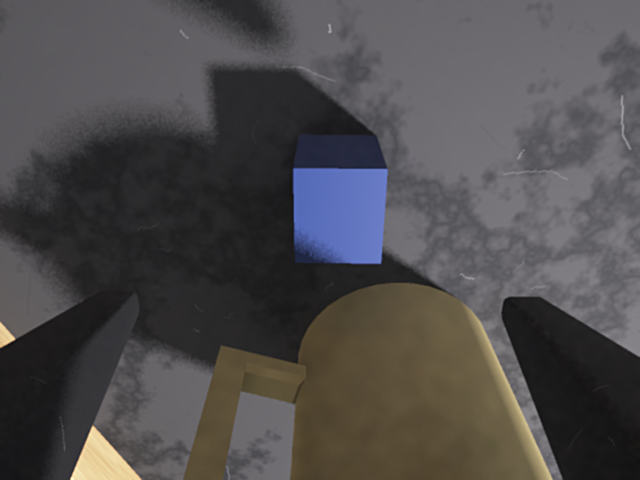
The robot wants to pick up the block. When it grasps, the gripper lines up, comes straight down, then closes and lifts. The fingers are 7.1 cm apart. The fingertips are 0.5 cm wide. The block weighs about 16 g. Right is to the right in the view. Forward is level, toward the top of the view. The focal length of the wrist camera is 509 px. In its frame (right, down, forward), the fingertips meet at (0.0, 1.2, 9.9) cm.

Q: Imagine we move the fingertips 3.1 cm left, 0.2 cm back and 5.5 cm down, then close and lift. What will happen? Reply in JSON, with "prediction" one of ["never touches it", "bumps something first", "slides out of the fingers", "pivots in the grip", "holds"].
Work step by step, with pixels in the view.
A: Open fingertips: (96, 199) and (337, 202)
Their height above the table: 0.9 cm
Way in: a finger hits the block at (341, 239).
Answer: {"prediction": "bumps something first"}

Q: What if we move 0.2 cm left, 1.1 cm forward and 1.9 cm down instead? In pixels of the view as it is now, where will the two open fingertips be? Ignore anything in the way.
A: (149, 209) and (475, 213)

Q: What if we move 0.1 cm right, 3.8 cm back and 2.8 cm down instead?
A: (196, 358) and (451, 362)

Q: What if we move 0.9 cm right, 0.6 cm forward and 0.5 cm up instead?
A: (172, 289) and (567, 294)
